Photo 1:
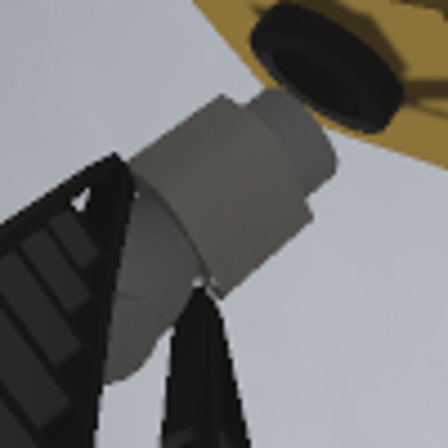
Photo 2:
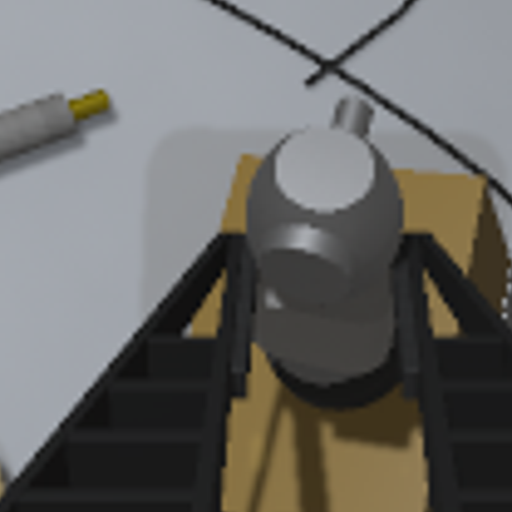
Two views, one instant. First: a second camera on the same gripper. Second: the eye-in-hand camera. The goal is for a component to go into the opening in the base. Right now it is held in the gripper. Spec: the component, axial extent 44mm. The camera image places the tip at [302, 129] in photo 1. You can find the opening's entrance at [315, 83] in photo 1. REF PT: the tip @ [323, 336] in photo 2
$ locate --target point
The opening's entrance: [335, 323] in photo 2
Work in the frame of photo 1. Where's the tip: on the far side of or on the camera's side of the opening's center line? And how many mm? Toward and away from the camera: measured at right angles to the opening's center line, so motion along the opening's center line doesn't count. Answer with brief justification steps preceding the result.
Photo 1: tip at [302, 129], opening at [315, 83]
Photo 2: tip at [323, 336], opening at [335, 323]
Let g be the gap along the axis, d the offset away from photo 1's camera, and s the offset to the right in photo 1
s ≈ 2.2 mm
In photo 1 it looks 6.0 mm out along the axis: 0.95 g + 0.31 d = 6.0
In photo 2 it looks -0.5 mm out along the axis: 0.42 g + 0.91 d + 0.06 s = -0.5
Solving: g = 7.7 mm, d = -4.2 mm
=> camera's side, 4.2 mm
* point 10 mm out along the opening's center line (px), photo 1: [274, 140]
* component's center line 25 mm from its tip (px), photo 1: [154, 246]
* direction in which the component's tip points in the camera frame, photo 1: [0.76, -0.56, 0.33]
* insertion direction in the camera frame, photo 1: [0.57, -0.76, 0.32]
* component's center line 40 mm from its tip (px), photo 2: [324, 184]
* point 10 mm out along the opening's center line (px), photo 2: [318, 299]
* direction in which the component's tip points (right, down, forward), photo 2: [0.00, 0.58, 0.82]
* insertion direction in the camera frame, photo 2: [0.26, 0.48, 0.84]
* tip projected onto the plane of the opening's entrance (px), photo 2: [337, 354]
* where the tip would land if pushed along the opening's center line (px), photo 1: [334, 85]
